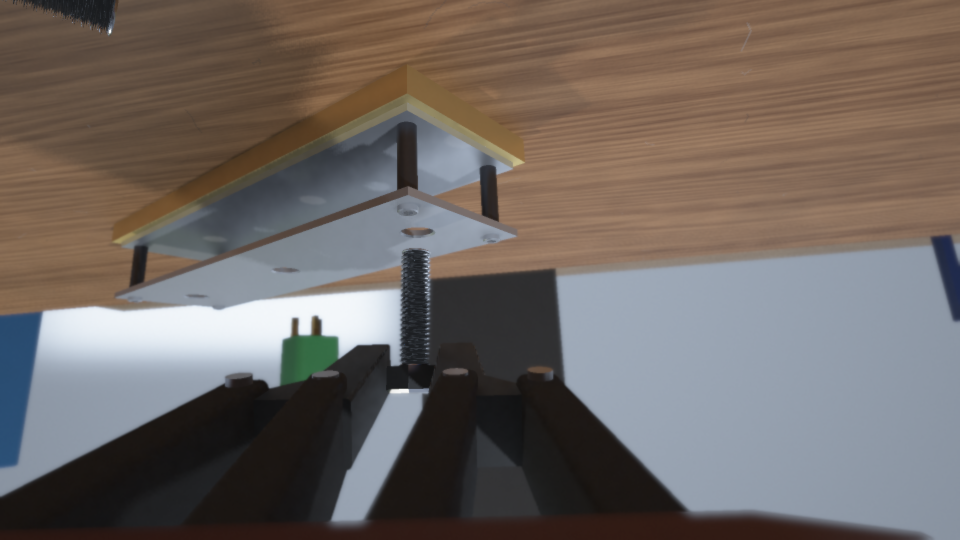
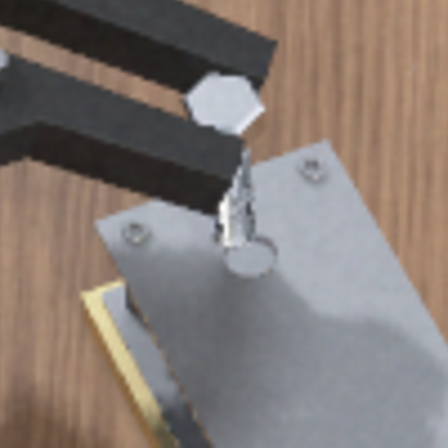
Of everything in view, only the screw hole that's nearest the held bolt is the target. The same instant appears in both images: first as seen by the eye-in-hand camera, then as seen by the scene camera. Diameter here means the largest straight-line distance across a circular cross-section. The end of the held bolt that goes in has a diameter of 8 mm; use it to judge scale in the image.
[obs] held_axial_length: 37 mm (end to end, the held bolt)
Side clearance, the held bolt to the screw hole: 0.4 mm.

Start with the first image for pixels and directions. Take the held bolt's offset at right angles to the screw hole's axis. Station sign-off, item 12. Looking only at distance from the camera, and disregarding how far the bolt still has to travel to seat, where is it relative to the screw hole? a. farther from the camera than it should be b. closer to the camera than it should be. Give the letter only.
b
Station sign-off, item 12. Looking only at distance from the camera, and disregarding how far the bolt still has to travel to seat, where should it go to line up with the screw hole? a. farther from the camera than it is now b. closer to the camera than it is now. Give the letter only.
a
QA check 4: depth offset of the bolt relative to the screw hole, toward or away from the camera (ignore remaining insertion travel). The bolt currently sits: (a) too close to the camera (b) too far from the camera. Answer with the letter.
a
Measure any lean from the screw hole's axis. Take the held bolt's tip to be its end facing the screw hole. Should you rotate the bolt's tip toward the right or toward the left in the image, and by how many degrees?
Toward the left, 1.6°
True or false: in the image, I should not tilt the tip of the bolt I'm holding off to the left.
False
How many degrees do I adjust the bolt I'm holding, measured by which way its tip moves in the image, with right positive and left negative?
-1.6°
